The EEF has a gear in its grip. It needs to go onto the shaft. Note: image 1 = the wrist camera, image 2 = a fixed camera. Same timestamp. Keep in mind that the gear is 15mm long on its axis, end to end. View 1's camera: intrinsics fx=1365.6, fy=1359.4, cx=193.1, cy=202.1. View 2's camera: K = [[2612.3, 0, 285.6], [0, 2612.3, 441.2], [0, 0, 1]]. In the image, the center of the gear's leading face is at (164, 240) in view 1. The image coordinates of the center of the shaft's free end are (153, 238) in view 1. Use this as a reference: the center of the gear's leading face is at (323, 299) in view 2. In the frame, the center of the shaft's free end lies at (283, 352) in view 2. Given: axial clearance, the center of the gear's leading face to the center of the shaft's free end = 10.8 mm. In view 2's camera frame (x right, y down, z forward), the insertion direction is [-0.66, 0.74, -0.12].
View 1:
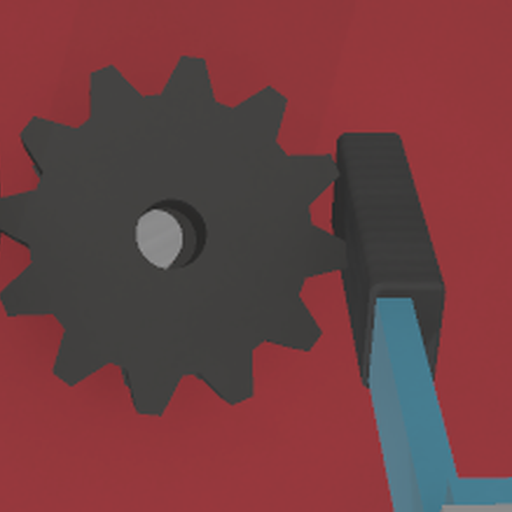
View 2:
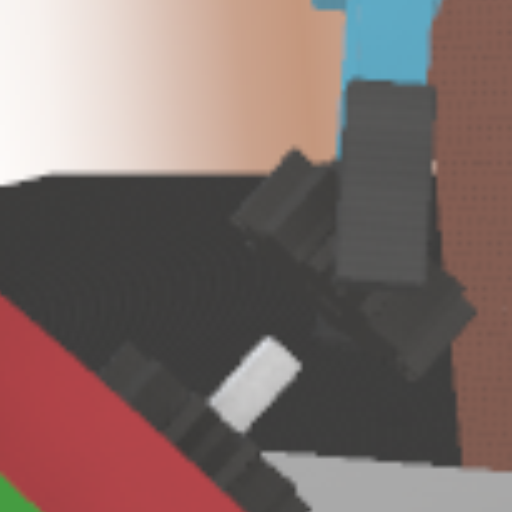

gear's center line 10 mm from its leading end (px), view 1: (169, 236)
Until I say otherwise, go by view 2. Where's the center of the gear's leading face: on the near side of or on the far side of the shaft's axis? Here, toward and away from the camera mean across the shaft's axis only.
near side
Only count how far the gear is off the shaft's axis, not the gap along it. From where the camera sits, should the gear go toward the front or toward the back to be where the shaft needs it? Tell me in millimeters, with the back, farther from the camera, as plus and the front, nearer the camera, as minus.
+1.1 mm
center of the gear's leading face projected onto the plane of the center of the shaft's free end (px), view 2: (279, 348)
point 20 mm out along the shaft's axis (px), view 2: (363, 262)
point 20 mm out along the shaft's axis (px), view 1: (155, 229)
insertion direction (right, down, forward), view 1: [-0.04, 0.08, 1.00]
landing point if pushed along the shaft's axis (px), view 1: (162, 244)
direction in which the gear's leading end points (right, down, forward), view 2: [-0.66, 0.75, -0.08]
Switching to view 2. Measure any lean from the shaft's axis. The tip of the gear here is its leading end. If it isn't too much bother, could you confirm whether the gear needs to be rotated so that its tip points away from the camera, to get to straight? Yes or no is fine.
No
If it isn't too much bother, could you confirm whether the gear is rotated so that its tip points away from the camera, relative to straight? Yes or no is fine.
Yes
